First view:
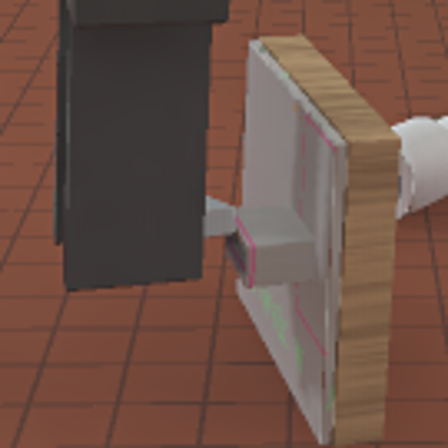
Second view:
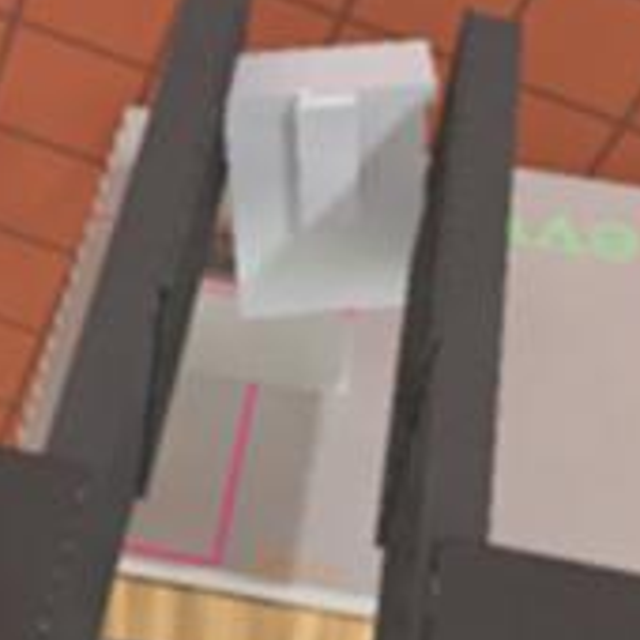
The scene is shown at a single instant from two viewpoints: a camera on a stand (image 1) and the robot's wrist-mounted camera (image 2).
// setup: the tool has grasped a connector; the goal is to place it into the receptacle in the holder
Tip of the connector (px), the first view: (222, 213)
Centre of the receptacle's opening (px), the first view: (235, 248)
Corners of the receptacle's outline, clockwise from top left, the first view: (226, 217), (245, 251), (244, 279), (224, 244)
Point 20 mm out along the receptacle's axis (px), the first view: (117, 259)
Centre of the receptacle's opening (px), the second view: (259, 256)
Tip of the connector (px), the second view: (329, 293)
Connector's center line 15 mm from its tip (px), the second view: (324, 161)
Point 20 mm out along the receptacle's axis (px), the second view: (277, 80)
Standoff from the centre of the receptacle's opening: 1.0 mm
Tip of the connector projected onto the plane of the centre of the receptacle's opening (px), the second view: (327, 301)
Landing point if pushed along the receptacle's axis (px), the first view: (227, 213)
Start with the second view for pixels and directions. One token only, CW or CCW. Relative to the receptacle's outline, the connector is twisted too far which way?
CCW
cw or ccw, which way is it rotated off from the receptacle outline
ccw
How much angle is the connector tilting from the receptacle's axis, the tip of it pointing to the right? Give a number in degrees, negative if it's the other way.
6.8
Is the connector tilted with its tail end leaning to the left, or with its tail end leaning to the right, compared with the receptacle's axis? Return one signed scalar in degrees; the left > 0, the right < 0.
6.8
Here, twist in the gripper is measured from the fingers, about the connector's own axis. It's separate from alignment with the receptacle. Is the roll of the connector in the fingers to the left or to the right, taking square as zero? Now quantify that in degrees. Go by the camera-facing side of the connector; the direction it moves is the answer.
12.6° right
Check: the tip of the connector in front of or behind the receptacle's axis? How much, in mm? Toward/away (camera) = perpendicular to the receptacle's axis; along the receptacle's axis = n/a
4.3 mm in front
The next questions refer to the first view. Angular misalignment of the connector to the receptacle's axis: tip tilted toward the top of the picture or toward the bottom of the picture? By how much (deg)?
2.2° up
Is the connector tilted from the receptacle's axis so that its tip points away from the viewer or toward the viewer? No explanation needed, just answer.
Away
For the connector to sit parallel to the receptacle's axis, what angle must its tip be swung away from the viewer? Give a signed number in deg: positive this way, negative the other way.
-6.4
